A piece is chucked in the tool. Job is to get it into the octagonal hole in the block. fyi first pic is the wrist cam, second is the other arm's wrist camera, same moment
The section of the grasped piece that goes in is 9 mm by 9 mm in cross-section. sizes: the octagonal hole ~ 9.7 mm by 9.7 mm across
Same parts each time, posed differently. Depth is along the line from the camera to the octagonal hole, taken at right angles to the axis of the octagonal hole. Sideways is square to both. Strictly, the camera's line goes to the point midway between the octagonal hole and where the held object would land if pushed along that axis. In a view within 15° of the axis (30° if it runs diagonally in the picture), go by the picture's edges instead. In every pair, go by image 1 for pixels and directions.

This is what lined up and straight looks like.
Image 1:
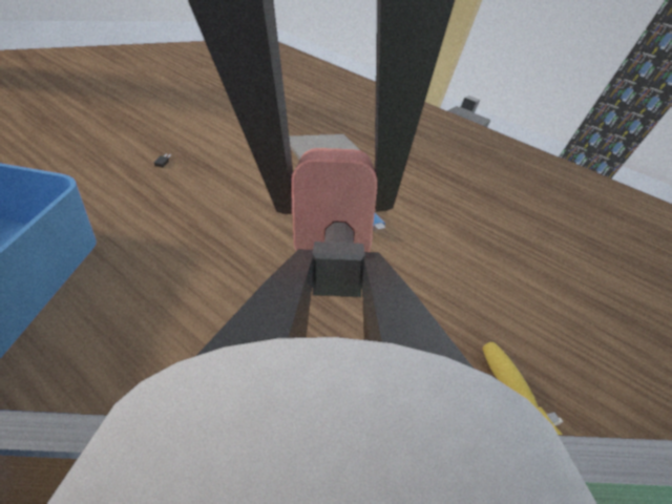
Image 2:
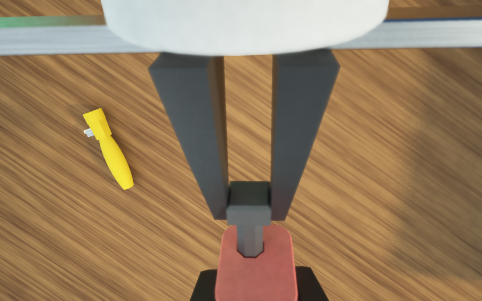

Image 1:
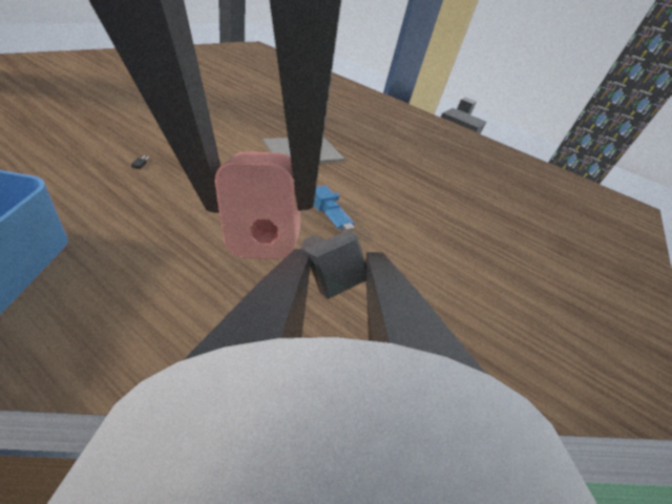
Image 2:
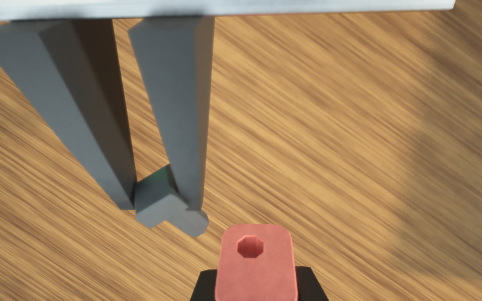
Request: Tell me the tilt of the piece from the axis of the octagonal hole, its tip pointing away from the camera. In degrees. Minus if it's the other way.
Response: 23
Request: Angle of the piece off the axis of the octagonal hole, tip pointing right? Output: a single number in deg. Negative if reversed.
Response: -16
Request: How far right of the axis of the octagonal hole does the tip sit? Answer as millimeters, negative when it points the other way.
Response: 18
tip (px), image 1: (313, 249)
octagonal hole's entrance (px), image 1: (264, 232)

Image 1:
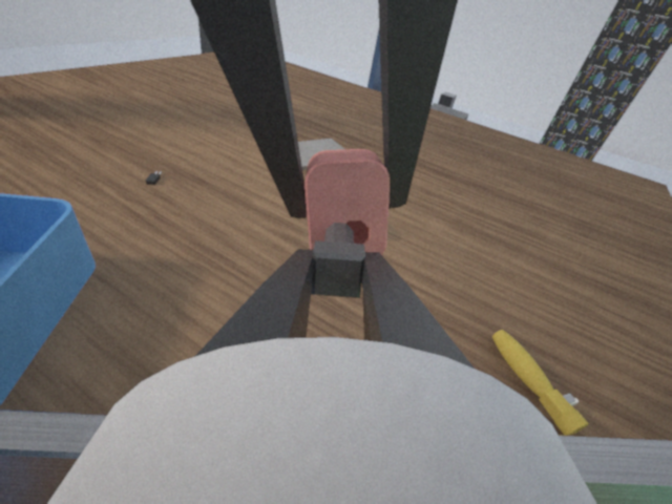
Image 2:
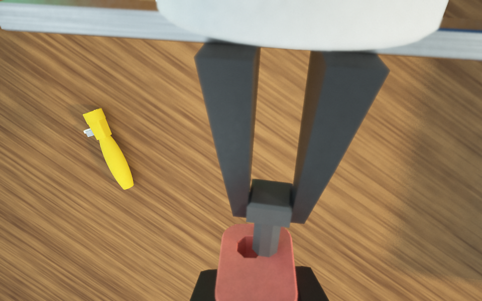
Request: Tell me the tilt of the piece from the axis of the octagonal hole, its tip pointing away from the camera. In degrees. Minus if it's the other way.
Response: 0
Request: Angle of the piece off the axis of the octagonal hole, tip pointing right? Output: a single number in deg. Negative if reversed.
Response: 4
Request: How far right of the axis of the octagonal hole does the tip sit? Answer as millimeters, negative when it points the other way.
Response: -5
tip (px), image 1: (339, 235)
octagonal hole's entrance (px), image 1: (354, 234)
